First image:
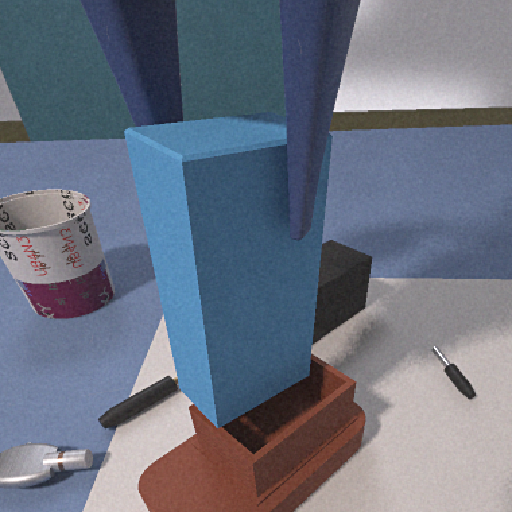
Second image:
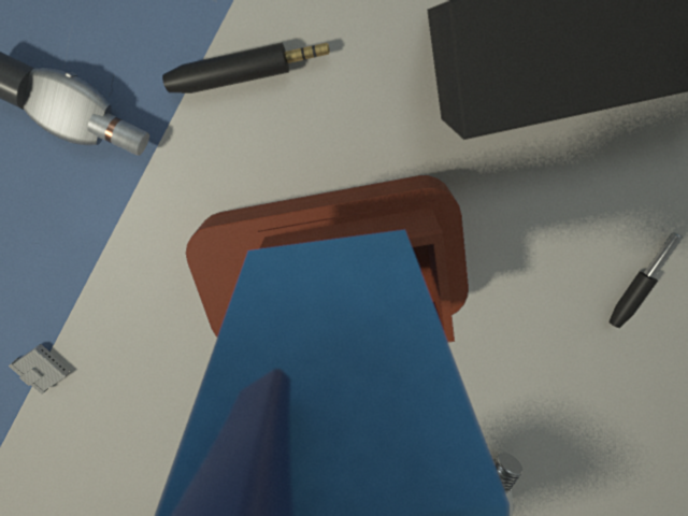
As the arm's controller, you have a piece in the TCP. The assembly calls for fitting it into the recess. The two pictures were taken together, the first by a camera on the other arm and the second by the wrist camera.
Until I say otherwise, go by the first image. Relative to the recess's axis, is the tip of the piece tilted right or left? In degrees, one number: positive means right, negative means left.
-3
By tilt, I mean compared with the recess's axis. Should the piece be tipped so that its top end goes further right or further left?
left
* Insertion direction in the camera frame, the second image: [0.03, -0.43, 0.90]
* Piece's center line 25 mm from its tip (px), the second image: (333, 326)
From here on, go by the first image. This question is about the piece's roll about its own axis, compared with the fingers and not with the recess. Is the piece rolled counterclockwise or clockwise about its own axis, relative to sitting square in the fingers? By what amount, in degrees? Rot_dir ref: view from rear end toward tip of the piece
29° clockwise
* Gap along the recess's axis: 1.8 mm
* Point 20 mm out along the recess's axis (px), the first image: (273, 355)
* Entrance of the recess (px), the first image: (275, 393)
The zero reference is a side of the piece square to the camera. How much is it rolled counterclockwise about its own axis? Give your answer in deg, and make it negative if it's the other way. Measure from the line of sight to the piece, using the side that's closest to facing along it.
35
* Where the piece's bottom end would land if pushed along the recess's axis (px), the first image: (247, 386)
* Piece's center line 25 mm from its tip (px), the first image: (244, 333)
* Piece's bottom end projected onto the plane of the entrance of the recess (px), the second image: (332, 275)
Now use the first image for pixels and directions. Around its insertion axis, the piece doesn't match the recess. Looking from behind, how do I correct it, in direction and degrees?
Counter-clockwise by 3°
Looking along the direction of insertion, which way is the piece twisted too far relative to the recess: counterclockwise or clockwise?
clockwise
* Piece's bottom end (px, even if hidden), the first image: (246, 383)
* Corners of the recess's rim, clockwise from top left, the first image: (198, 406), (292, 346), (346, 381), (253, 454)
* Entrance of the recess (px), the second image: (356, 304)
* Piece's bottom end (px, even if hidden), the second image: (332, 278)
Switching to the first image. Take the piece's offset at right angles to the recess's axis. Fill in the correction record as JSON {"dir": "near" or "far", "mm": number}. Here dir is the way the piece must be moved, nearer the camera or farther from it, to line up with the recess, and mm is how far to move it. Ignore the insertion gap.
{"dir": "near", "mm": 5.4}
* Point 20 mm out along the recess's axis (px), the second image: (357, 342)
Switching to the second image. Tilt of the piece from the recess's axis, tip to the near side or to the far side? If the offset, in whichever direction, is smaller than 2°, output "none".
none
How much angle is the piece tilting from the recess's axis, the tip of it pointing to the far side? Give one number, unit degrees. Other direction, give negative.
-1
